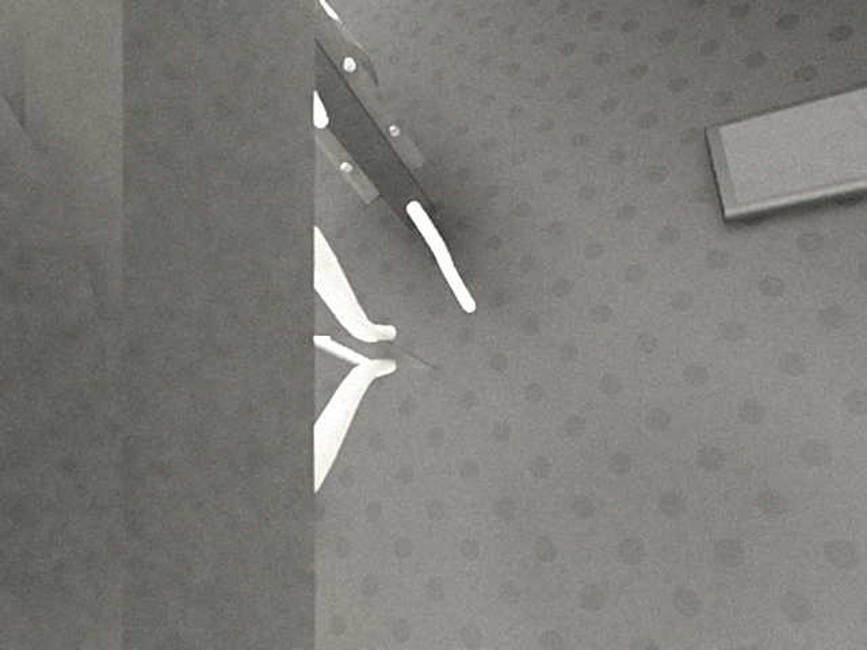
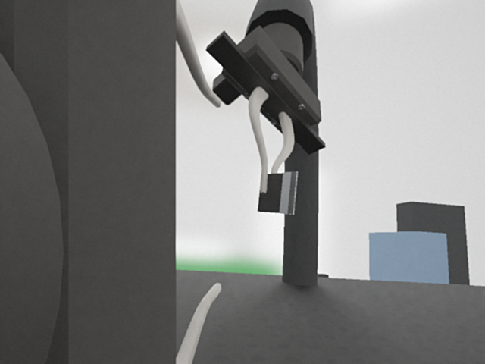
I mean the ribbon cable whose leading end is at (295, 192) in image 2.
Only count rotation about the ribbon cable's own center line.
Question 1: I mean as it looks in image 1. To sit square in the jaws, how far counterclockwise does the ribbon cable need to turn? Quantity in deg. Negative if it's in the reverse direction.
20
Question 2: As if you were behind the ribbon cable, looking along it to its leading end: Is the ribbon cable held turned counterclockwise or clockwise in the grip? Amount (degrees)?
20° clockwise
